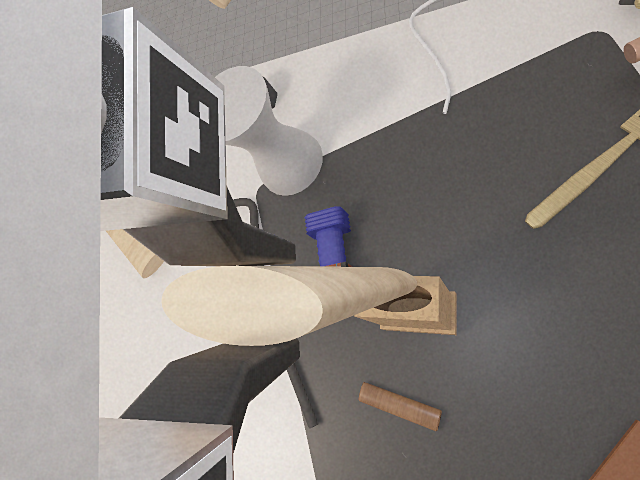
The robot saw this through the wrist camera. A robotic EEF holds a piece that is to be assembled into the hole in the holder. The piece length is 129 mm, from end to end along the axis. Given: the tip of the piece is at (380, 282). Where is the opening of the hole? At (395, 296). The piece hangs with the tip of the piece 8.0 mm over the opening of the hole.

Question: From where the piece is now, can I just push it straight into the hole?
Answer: Not yet. Swing the piece's back end 12 degrees toward the top of the picture, pivoting on its tip. Shift the piece 5.1 mm right and 6.1 mm toward the bottom of the picture. Then push it straight in.

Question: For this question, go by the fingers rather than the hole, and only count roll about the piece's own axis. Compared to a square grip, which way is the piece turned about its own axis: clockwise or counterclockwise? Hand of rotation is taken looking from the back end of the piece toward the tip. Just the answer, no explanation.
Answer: Clockwise

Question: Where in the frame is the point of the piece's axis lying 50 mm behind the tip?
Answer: (352, 286)

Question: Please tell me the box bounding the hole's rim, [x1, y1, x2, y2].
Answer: [362, 281, 431, 312]

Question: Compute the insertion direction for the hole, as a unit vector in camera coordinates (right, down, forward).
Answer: [0.38, 0.28, 0.88]

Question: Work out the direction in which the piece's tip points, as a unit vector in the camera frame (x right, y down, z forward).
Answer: [0.35, 0.08, 0.93]

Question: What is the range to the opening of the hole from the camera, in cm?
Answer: 20.5 cm

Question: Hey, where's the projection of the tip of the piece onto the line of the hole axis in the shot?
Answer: (391, 294)

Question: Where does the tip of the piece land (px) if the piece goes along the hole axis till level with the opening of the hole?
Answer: (384, 285)
